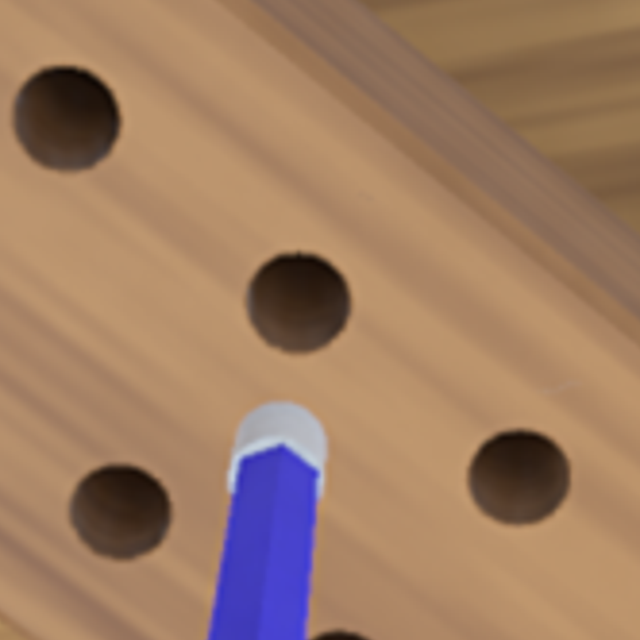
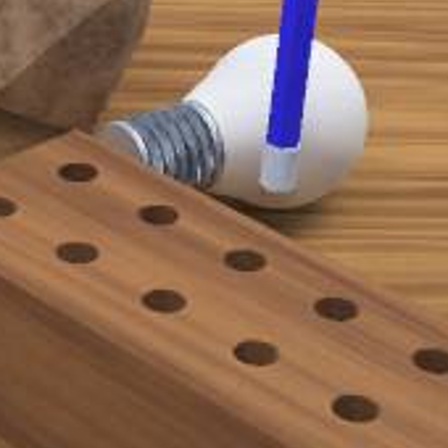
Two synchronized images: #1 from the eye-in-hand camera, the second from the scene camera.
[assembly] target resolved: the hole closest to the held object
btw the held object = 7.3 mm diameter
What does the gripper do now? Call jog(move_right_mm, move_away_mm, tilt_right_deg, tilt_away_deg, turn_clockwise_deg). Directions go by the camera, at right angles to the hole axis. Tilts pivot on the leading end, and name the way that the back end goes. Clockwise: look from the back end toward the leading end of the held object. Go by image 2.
jog(-0.1, 0.5, 0, 0, 0)
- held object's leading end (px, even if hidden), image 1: (281, 440)
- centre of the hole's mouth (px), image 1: (298, 303)
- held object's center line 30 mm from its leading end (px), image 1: (263, 582)
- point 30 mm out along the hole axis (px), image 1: (286, 403)
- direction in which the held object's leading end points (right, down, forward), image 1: [0.01, -0.36, 0.93]
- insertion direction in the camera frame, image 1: [0.01, -0.36, 0.93]
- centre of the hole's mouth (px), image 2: (256, 352)
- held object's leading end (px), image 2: (276, 186)
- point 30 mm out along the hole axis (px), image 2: (271, 232)
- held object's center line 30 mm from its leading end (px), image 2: (294, 51)
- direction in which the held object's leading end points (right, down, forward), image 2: [-0.05, 0.80, 0.59]
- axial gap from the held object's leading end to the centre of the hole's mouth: 41 mm
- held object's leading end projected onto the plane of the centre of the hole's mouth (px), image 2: (256, 353)
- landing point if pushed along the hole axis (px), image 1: (298, 298)
